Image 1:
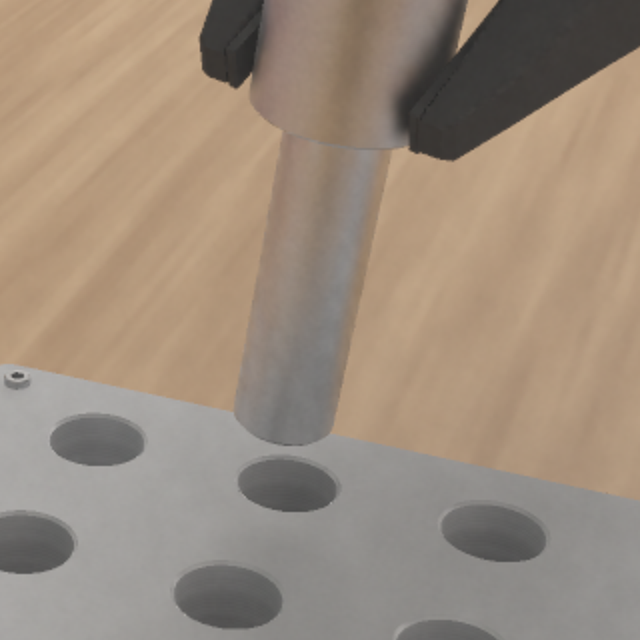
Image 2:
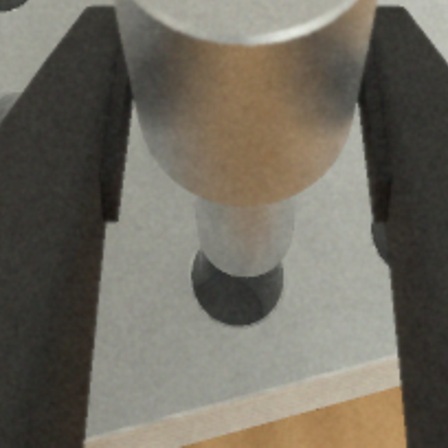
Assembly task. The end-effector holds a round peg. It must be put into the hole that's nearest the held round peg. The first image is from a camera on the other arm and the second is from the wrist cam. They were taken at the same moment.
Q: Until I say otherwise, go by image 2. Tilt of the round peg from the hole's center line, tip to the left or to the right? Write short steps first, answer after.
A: Tip at [245, 228]
50 mm back along its center line: [245, 78]
If it were straight, that would be at [289, 79]
The difference has a component of 42.9 px to the left
At about 9.94 px/mm, that's 42.9 / 9.94 = 4.3 mm
Its rear end leans asin(4.3 / 50) = 5° that way, so its tip points to the right
Answer: Right
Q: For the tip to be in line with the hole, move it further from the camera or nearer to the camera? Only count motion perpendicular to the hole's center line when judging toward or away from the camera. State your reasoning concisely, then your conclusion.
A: Image 2: tip at [245, 228], hole at [238, 274]
Image 1: tip at [282, 421], hole at [287, 482]
Let g be the gap along the axis, d the offset away from image 2's camera, and s the offset to the right in image 2
s ≈ -0.9 mm
In image 2 it looks 5.9 mm out along the axis: 0.26 g + 0.97 d + 0.01 s = 5.9
In image 1 it looks 8.0 mm out along the axis: 0.84 g - 0.38 d + 0.37 s = 8.0
Solving: g = 11.3 mm, d = 3.1 mm
Answer: Nearer
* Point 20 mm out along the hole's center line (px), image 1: [300, 354]
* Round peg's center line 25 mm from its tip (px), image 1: [314, 255]
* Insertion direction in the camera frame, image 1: [0.00, 0.88, 0.47]
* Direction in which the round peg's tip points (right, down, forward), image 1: [-0.07, 0.85, 0.52]
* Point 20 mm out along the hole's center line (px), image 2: [251, 233]
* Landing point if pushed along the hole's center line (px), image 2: [238, 251]
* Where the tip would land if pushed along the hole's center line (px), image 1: [275, 492]
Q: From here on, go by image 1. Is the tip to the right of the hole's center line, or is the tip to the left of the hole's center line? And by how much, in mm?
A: 1.5 mm left
